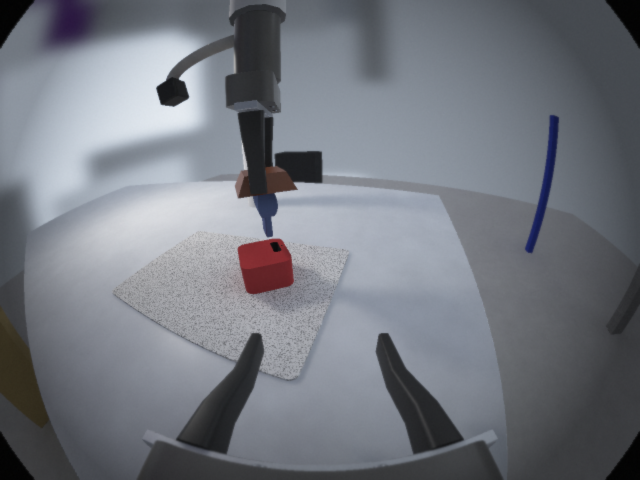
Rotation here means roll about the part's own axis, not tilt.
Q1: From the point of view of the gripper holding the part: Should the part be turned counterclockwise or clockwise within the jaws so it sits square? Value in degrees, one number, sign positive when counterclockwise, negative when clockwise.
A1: -17
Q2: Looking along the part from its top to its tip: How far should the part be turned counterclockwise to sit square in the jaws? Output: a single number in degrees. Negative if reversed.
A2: -17
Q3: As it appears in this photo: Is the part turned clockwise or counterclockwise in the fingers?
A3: Counterclockwise
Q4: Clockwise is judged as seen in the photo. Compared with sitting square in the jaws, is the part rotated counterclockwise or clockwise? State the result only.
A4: Counterclockwise
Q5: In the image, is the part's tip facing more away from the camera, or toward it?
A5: Away
